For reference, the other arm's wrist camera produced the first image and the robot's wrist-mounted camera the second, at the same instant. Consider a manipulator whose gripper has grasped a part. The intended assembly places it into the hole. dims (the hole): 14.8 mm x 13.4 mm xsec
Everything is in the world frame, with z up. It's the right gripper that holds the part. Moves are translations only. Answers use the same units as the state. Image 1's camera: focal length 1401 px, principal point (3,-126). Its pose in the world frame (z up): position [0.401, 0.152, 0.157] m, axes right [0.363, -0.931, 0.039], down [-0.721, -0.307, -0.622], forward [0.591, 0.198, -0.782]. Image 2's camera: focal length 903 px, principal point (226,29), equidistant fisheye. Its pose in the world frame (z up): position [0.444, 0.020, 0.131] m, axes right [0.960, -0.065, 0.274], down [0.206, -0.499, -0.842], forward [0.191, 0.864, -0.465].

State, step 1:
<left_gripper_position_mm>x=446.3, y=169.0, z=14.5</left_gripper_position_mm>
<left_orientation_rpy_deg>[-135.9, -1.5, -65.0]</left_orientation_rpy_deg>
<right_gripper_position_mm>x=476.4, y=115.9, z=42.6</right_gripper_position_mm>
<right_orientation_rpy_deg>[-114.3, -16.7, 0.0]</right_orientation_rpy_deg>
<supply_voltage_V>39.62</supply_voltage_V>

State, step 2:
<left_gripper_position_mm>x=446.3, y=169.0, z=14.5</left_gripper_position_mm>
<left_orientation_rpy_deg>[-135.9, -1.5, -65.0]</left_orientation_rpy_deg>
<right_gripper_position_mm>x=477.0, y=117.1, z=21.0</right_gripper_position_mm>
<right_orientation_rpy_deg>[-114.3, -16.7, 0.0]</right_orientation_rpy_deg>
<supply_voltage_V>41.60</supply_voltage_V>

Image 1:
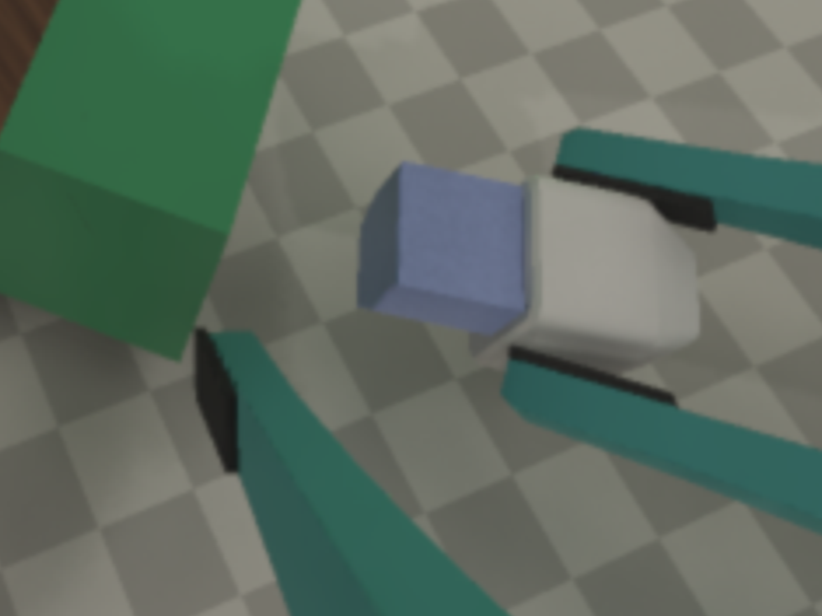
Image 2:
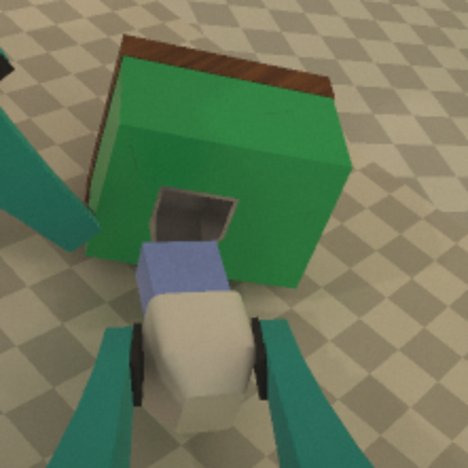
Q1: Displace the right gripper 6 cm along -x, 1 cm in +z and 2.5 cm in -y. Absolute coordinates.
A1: x=417.0, y=92.1, z=31.0
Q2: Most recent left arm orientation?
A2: [-135.9, -1.5, -65.0]
